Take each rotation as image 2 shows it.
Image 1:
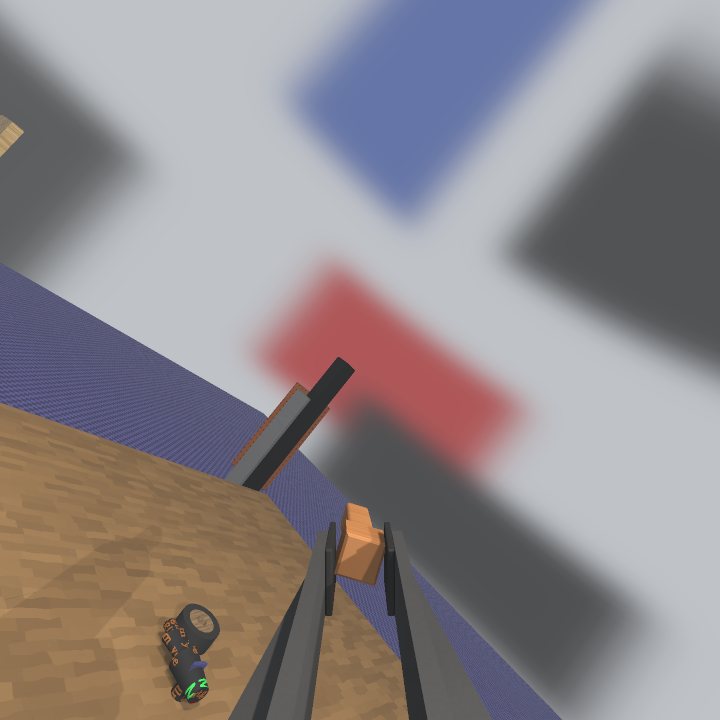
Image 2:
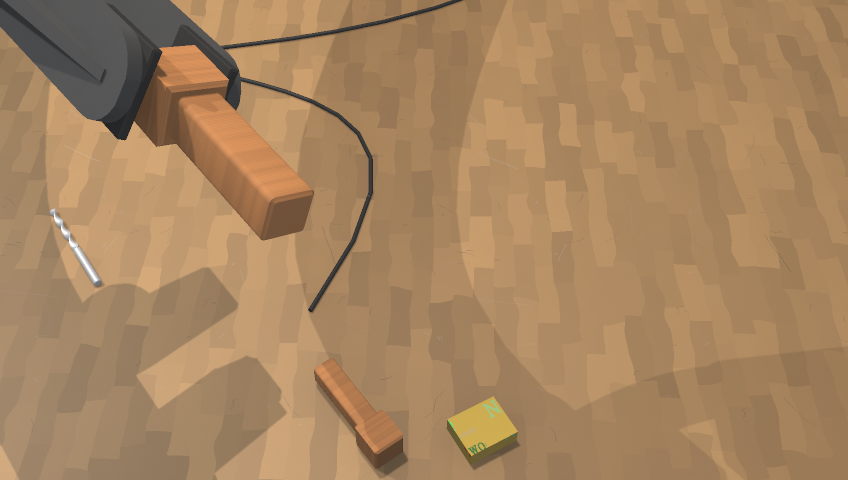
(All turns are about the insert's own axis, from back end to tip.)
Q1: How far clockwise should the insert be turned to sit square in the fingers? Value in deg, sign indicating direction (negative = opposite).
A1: 17
